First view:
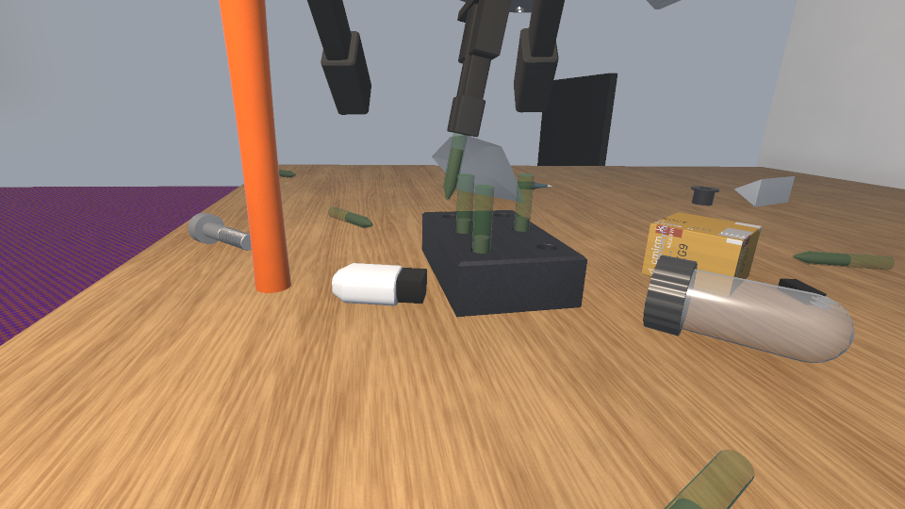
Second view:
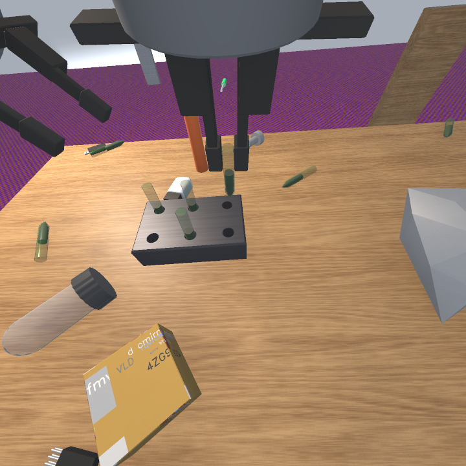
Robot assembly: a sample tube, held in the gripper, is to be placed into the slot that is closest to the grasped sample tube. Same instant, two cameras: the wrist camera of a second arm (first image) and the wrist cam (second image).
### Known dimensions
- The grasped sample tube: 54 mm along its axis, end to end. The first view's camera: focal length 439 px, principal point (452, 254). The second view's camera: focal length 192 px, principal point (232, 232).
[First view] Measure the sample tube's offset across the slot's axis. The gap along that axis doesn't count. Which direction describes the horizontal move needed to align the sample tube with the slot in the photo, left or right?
Right
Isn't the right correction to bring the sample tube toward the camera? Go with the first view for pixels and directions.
Yes
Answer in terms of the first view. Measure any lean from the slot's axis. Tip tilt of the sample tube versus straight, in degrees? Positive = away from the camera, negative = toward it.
-3.9°
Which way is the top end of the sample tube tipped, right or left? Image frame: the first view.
It's tipped right.
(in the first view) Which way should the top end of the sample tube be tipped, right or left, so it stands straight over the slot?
It should be tipped left.
